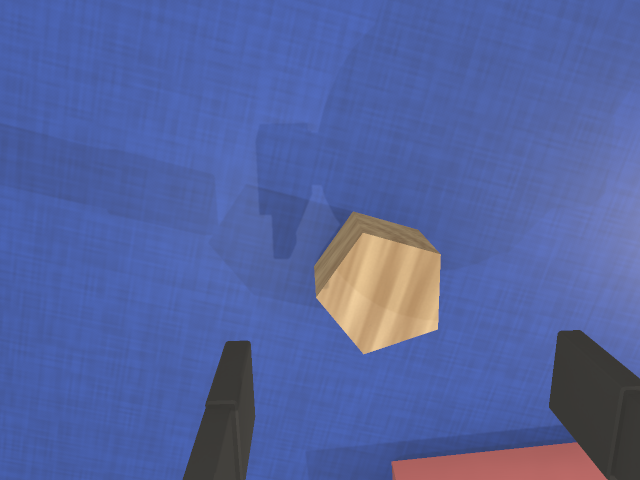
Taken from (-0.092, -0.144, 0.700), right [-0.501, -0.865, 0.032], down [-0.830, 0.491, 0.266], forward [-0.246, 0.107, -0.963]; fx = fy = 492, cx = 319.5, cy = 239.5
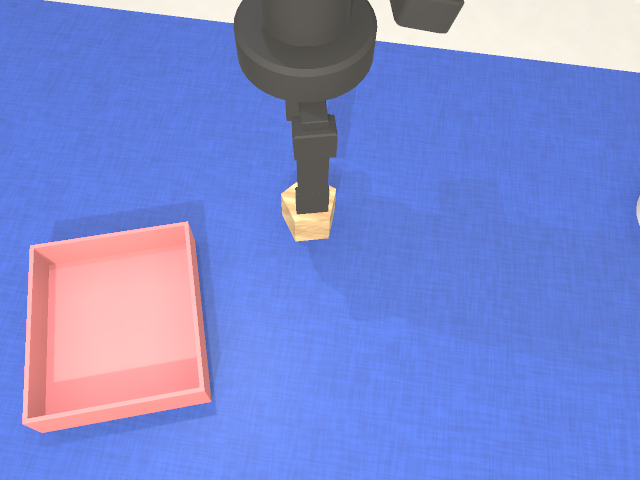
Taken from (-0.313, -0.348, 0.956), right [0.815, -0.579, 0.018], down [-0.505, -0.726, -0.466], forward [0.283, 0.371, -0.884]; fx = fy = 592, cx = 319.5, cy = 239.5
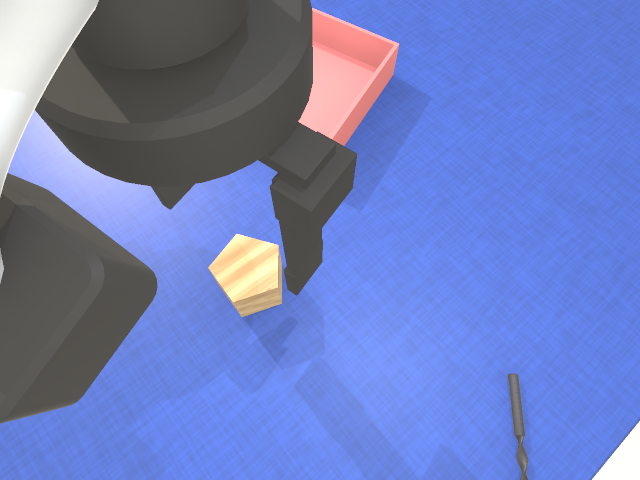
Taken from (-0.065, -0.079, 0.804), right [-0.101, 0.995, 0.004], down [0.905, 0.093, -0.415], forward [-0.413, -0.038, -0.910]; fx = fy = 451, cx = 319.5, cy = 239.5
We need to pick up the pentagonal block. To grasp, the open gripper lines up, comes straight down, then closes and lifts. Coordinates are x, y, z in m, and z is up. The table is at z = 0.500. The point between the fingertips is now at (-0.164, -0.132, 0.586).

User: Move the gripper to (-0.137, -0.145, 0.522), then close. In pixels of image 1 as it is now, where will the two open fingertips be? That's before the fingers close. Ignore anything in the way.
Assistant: (261, 215) and (474, 209)

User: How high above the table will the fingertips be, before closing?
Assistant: 0.022 m

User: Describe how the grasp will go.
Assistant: It slips out as the fingers close.

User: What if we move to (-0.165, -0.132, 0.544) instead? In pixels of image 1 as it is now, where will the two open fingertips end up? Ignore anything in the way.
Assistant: (267, 317) and (495, 310)

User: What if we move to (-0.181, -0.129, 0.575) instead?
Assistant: (280, 406) and (548, 397)

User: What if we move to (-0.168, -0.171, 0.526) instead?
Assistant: (366, 252) and (576, 246)
